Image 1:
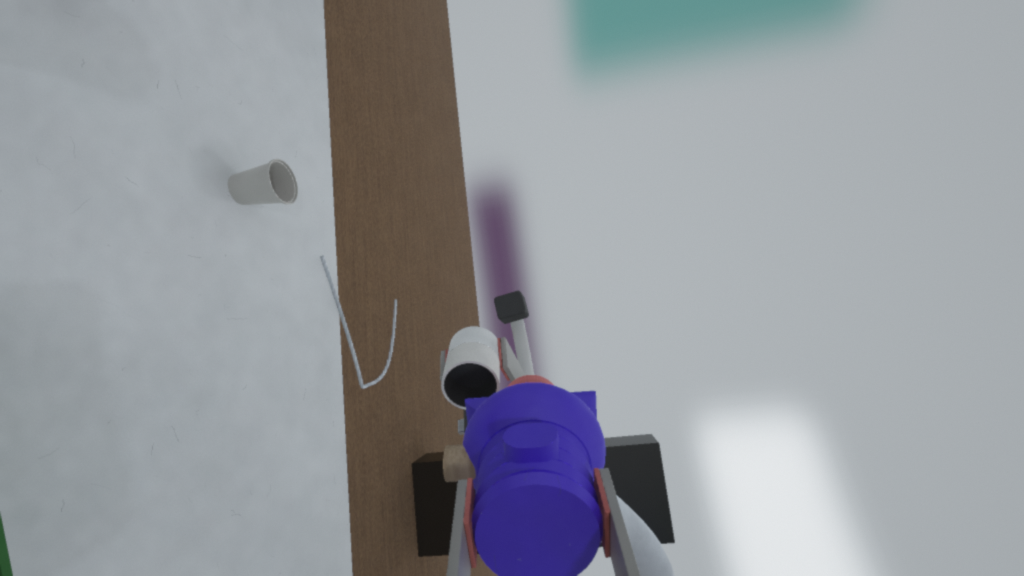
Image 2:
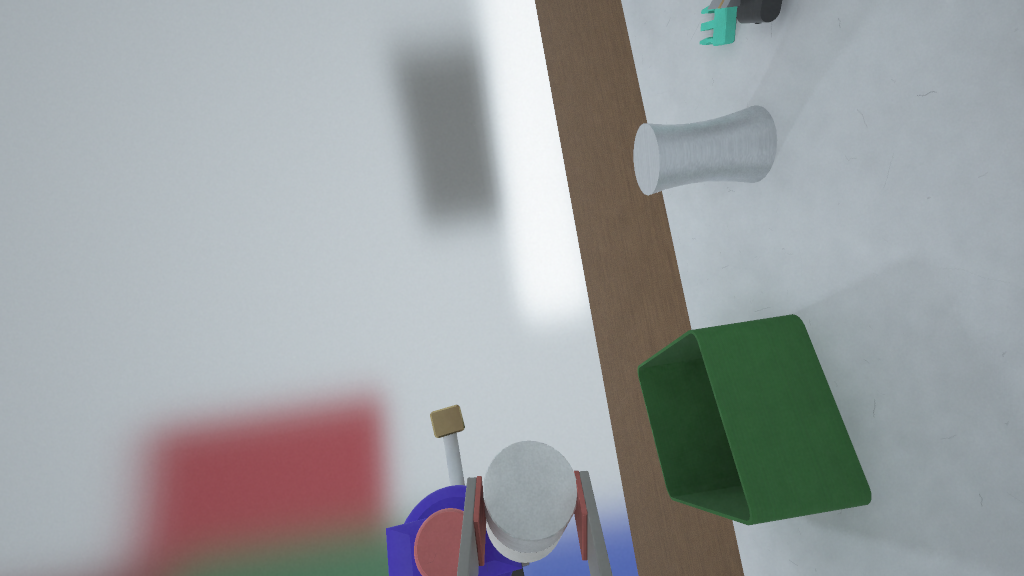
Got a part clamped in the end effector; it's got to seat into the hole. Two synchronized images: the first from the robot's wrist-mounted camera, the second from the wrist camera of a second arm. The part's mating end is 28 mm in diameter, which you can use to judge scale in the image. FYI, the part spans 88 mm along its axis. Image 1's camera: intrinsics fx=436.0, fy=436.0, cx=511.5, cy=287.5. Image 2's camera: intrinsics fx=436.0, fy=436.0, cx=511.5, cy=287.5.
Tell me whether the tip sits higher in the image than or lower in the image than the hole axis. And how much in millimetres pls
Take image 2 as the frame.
lower, 7.8 mm
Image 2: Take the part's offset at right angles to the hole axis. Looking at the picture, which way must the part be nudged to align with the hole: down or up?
Up
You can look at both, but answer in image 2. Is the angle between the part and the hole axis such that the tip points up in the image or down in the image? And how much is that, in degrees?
down, 7 degrees
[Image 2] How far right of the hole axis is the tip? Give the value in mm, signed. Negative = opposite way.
-30.6
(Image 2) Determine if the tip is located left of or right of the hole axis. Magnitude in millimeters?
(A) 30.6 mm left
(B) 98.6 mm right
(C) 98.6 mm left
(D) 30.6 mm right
A
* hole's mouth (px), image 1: (470, 385)
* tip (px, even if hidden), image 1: (531, 396)
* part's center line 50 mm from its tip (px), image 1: (533, 460)
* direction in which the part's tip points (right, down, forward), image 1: [0.02, -0.26, 0.97]
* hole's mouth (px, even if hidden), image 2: (524, 517)
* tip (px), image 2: (447, 545)
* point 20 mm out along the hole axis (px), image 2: (522, 528)
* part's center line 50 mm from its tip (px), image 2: (457, 550)
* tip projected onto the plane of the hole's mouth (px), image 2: (444, 538)
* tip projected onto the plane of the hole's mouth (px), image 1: (529, 382)
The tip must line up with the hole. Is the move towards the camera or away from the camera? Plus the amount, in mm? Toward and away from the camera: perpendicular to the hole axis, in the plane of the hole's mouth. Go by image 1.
away, 2.5 mm
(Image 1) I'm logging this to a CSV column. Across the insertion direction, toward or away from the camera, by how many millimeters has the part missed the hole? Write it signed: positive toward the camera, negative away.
2.5
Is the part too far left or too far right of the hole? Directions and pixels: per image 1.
right
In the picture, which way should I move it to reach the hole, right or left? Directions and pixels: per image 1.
left
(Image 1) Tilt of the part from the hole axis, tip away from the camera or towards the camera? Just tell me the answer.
away
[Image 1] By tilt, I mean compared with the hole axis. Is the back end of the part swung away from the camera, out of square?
No
